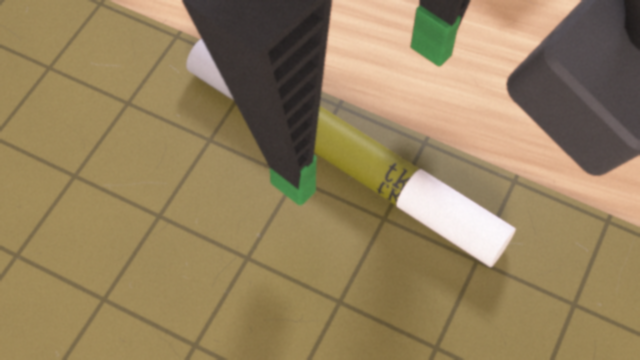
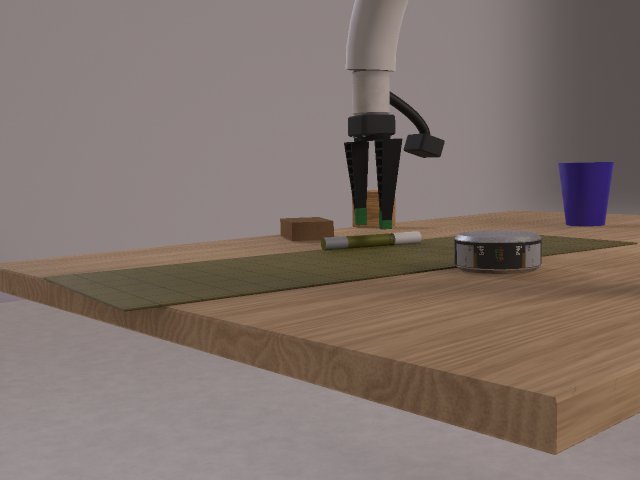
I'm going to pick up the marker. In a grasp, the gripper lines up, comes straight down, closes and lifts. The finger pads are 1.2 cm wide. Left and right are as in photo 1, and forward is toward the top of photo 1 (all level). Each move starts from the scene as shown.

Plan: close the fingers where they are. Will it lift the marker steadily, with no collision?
No.

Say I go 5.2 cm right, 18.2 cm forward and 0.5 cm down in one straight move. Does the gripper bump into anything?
Yes

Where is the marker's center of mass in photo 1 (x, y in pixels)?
(343, 146)

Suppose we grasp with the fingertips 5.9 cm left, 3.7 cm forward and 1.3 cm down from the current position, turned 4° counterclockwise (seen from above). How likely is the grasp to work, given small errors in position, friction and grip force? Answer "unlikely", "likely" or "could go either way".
could go either way

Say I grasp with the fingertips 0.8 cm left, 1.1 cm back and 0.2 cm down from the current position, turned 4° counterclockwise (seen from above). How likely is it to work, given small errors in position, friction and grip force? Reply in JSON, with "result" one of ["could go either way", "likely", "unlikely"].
{"result": "unlikely"}

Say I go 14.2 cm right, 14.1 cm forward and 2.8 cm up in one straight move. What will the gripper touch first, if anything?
Nothing
